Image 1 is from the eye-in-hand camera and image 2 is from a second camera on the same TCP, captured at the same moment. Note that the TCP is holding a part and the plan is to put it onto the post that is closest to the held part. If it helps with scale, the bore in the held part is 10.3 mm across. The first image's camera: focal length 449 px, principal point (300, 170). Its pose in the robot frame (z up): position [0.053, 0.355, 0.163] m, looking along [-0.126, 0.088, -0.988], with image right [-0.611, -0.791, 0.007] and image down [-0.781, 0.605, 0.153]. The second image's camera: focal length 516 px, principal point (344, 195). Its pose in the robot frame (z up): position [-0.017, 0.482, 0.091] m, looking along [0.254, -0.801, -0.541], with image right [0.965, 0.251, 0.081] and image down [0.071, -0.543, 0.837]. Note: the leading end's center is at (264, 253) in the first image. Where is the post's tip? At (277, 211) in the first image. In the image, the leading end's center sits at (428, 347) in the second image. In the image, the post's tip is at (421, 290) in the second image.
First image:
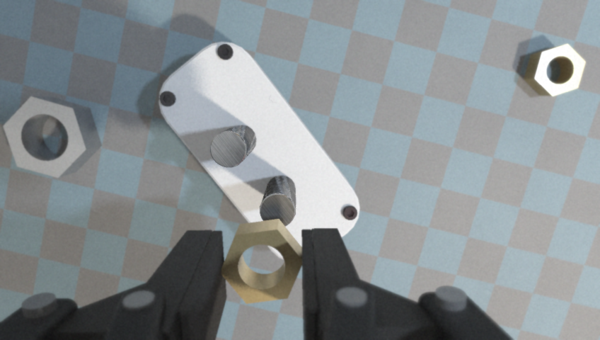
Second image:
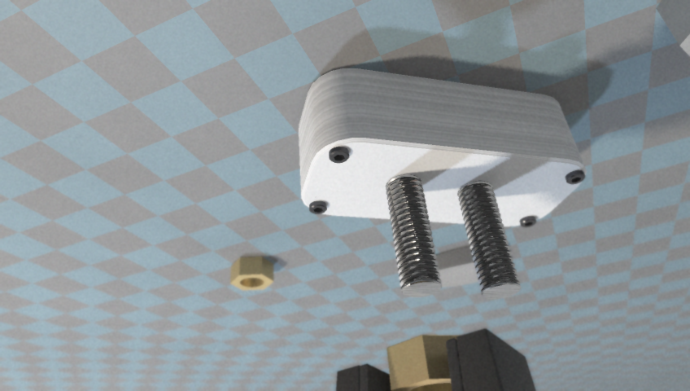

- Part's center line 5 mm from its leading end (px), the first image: (262, 261)
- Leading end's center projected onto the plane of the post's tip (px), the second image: (416, 279)
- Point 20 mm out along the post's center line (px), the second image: (436, 377)
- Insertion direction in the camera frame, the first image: [-0.01, -0.15, 0.99]
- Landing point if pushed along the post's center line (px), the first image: (268, 234)
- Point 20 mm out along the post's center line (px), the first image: (273, 232)

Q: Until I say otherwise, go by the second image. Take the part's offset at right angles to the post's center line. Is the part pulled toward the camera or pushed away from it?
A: pulled

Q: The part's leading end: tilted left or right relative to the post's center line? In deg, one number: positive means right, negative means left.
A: 0

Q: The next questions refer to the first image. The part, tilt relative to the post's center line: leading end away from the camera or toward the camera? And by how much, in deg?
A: Toward, 1°
